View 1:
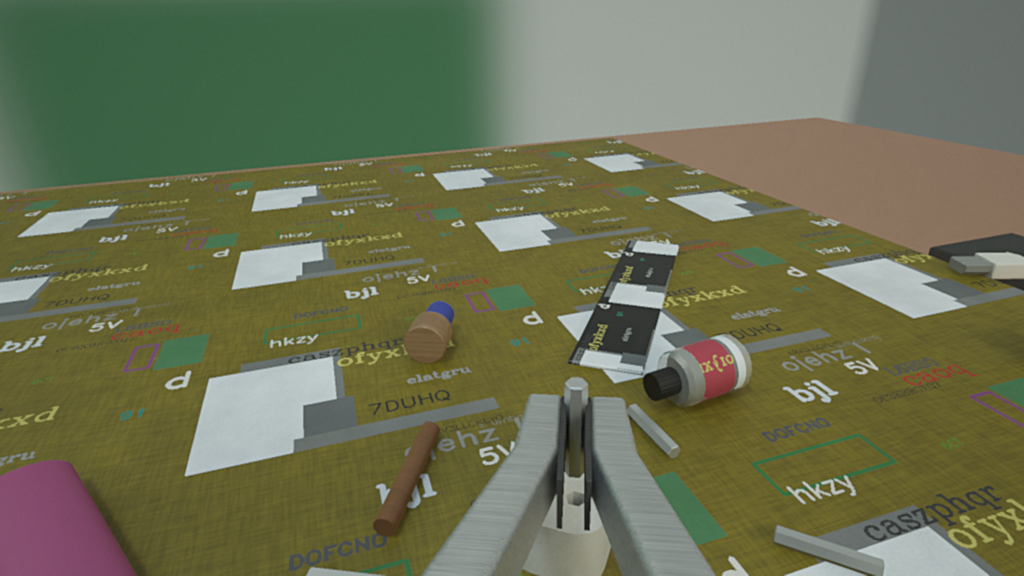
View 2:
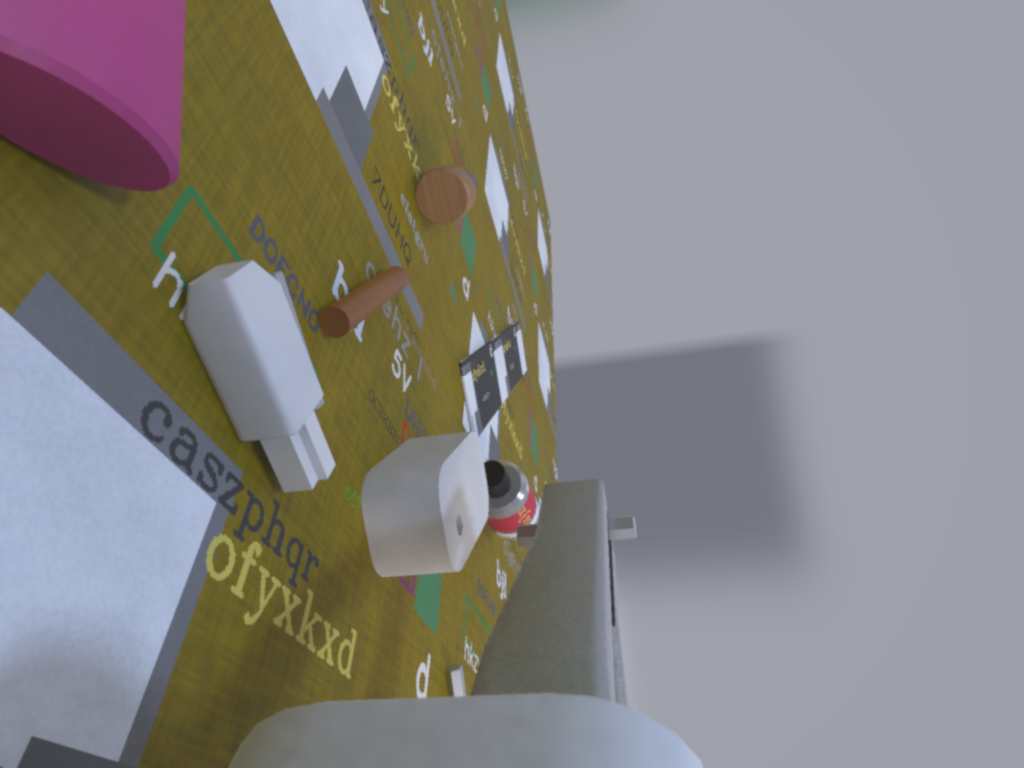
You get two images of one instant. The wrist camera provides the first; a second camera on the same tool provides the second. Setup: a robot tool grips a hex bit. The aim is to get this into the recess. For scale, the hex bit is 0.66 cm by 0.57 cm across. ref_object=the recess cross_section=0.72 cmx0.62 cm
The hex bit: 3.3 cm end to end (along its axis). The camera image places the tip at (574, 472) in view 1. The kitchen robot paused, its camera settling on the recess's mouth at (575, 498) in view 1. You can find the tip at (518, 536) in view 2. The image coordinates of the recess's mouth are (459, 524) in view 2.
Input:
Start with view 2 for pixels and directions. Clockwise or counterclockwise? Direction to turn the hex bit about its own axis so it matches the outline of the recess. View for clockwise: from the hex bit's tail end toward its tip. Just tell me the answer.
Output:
clockwise

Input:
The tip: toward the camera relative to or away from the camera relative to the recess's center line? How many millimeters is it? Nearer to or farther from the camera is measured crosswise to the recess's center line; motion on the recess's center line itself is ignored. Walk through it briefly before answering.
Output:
View 2: tip at (518, 536), recess at (459, 524)
View 1: tip at (574, 472), recess at (575, 498)
Let g be the gap along the axis, d the offset away from view 2's camera, and s the offset downward in view 2
s ≈ 4.6 mm
In view 2 it looks 16.2 mm out along the axis: 0.96 g + 0.28 d = 16.2
In view 1 it looks -0.7 mm across the axis (right is positive): 0.59 d + 0.8 s = -0.7
Solving: g = 19.0 mm, d = -7.4 mm
So: toward, 7.4 mm
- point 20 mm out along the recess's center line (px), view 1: (577, 451)
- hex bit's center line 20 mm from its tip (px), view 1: (575, 418)
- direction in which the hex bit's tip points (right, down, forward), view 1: [0.03, 0.91, 0.42]
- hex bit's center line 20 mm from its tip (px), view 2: (589, 530)
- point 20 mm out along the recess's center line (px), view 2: (524, 519)
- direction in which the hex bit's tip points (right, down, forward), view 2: [-0.98, 0.12, 0.18]
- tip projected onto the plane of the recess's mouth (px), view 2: (453, 541)
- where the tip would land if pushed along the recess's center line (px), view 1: (573, 518)

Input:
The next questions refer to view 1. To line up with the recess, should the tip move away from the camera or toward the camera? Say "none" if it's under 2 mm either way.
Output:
away

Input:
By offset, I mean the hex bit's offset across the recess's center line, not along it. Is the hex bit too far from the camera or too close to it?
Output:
Too close to the camera, by 8.7 mm.
